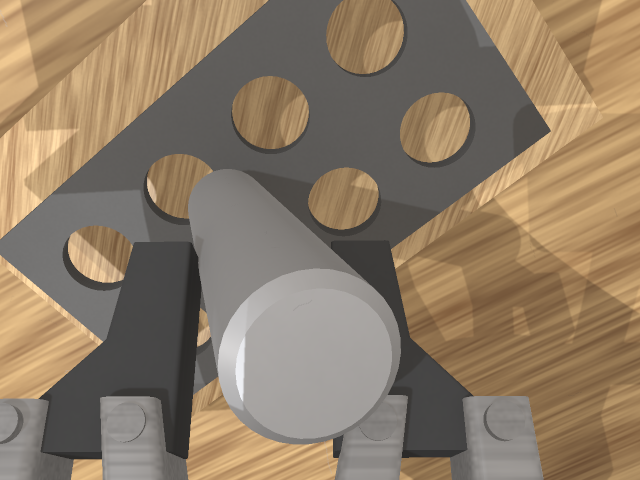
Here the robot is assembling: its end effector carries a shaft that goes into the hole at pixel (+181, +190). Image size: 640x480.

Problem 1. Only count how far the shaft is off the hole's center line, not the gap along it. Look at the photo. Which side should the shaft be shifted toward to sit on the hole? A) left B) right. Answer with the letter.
A
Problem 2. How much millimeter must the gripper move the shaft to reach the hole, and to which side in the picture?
11.1 mm to the left
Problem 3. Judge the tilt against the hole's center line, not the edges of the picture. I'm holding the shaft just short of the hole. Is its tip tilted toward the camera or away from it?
Away from the camera.
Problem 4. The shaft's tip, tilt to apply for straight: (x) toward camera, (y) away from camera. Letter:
x
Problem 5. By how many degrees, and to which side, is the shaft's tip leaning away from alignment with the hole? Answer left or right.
6 degrees, left
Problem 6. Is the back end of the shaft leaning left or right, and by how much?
Right, 6°
